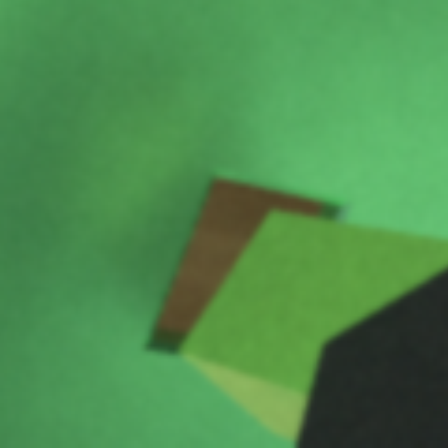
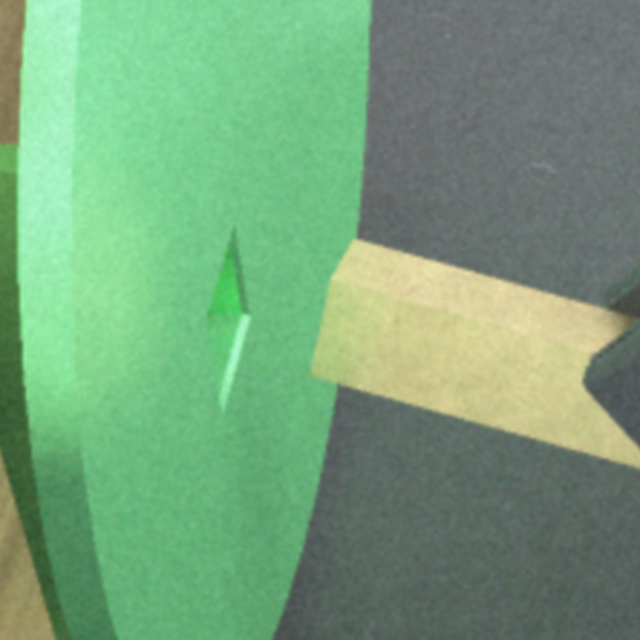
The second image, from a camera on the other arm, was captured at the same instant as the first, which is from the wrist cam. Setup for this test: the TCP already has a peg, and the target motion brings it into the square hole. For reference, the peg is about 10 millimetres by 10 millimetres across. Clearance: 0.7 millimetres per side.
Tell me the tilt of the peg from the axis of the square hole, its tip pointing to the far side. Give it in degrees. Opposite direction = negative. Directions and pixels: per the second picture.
-4
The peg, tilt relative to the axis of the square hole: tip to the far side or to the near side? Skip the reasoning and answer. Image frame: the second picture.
near side
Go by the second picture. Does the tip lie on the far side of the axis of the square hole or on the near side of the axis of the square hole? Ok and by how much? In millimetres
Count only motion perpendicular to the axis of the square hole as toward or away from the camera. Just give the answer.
far side, 0.6 mm
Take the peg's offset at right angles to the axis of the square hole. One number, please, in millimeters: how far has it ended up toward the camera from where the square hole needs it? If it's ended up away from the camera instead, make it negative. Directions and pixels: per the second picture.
-0.6 mm
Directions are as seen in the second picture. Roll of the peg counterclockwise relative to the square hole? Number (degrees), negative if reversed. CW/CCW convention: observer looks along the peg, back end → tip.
-23
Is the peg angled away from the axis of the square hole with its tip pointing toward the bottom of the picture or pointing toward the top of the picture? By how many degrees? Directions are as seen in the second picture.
up, 11°
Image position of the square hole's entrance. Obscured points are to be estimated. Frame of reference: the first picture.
(253, 271)
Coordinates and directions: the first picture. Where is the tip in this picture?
(272, 319)
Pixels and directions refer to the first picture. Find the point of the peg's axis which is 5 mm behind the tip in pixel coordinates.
(309, 329)
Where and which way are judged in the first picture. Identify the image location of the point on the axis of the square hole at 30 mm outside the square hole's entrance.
(425, 424)
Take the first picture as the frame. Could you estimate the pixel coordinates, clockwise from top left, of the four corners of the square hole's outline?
(218, 177), (344, 206), (288, 363), (153, 342)
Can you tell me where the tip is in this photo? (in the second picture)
(332, 306)
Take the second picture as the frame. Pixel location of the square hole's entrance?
(228, 318)
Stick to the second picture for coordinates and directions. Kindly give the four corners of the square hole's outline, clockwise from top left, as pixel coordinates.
(234, 231), (247, 316), (223, 404), (207, 320)
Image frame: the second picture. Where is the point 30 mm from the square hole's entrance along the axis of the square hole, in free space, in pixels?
(548, 342)
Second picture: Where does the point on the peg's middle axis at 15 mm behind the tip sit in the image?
(487, 350)
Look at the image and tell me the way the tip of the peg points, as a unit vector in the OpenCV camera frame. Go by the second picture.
[-0.96, -0.27, -0.01]
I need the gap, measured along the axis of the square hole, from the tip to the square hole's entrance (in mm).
9.5 mm
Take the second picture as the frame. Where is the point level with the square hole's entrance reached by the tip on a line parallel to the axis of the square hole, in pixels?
(231, 298)
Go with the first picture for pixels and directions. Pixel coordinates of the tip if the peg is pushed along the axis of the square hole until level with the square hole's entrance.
(229, 278)
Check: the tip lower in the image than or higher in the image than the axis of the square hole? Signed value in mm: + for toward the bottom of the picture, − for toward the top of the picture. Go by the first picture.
0.1
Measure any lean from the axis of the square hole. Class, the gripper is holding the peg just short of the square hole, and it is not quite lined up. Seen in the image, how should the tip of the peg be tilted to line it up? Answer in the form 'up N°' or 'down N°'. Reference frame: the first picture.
up 8°
